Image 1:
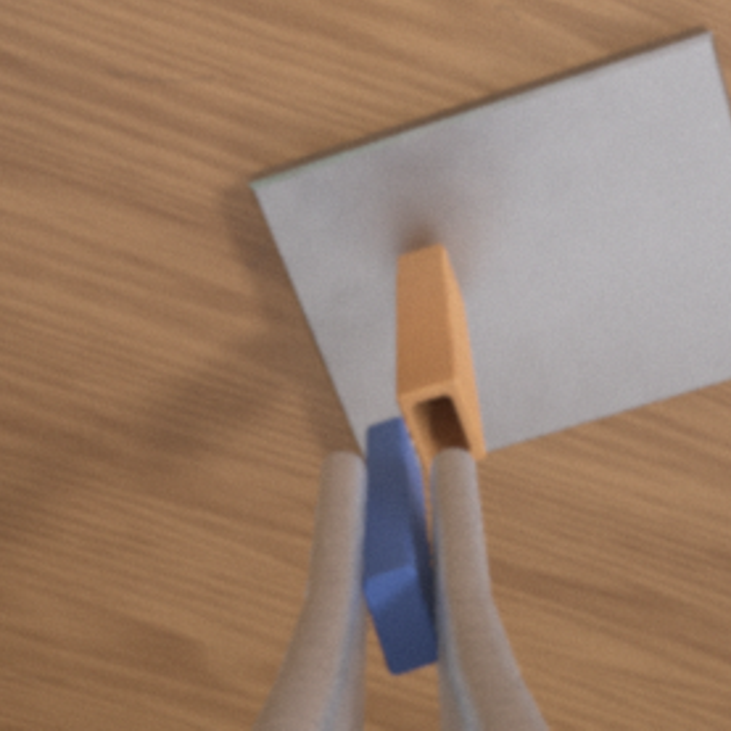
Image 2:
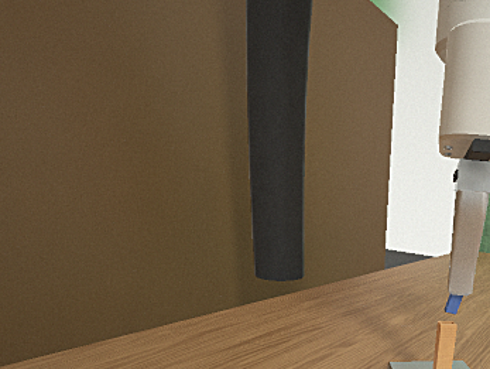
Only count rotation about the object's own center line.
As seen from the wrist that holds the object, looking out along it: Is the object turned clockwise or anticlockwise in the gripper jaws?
anticlockwise
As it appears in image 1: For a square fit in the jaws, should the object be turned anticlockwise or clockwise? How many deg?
clockwise, 16 deg
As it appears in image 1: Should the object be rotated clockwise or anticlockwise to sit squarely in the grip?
clockwise
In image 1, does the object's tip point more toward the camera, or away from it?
away
